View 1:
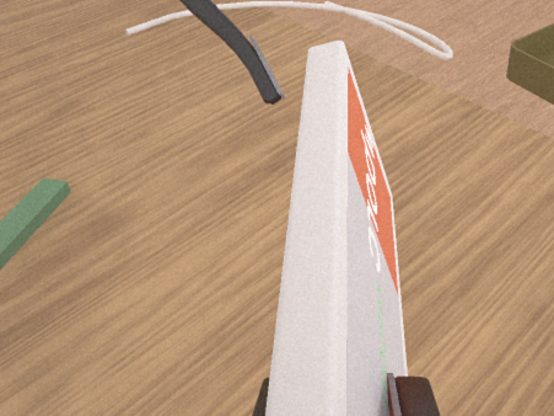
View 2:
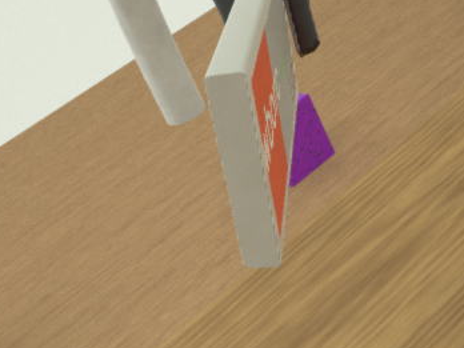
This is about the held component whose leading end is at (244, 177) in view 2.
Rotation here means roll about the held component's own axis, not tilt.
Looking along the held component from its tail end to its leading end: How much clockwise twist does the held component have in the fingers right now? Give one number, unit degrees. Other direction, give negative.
-16

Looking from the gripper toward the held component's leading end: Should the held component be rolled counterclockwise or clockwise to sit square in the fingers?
clockwise

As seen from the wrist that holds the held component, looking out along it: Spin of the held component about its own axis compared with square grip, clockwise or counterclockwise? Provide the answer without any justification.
counterclockwise

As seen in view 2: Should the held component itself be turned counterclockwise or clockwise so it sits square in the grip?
counterclockwise
